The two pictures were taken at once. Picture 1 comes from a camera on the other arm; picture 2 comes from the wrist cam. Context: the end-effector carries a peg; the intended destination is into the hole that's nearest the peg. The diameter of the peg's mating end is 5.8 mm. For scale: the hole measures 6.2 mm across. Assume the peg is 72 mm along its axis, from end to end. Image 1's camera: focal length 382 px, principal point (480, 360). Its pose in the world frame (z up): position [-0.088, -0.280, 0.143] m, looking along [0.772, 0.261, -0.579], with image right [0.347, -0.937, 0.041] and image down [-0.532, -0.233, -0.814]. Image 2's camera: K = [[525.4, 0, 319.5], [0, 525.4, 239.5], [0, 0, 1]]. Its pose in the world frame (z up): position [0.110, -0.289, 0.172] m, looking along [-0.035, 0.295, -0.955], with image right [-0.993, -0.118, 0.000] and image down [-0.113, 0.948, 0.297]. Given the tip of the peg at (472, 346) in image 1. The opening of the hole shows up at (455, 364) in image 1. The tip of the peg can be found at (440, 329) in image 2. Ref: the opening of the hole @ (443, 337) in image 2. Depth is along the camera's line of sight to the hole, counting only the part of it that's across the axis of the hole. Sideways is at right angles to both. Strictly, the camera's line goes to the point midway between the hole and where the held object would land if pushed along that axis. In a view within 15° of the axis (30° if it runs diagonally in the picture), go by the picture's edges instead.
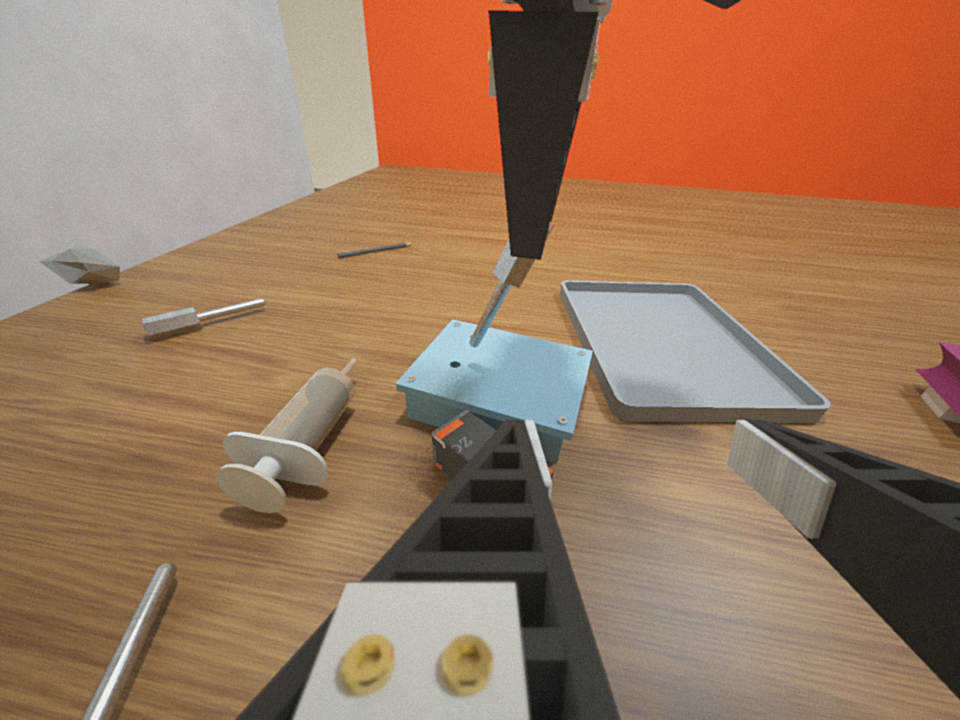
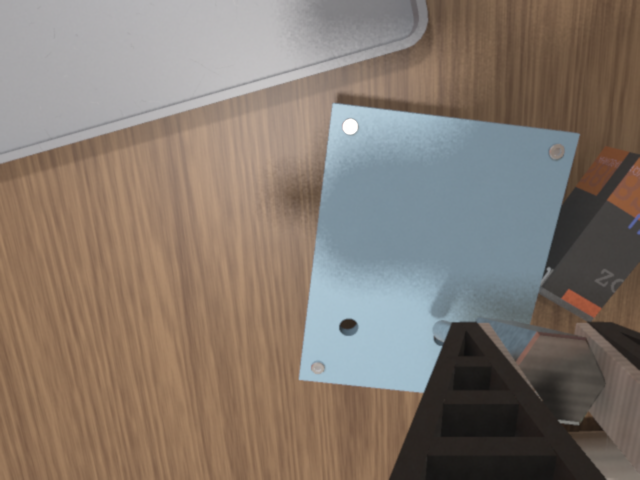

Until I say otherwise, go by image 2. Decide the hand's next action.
Tilt the peg's back end 10.4° left and 18.3° away from the camera, pivoting on its leading end. Shift the peg 9.1 mm away from the camera. Then guide it straight in.
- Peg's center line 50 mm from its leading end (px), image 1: (514, 265)
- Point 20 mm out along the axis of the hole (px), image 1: (455, 332)
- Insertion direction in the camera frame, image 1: [-0.04, 0.81, 0.58]
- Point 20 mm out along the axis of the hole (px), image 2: (459, 371)
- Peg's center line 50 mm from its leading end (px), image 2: (505, 356)
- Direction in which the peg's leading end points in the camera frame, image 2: [-0.02, 0.06, 1.00]
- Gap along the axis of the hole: 10.7 mm
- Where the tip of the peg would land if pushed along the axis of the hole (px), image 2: (432, 313)
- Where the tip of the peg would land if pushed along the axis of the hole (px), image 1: (472, 363)
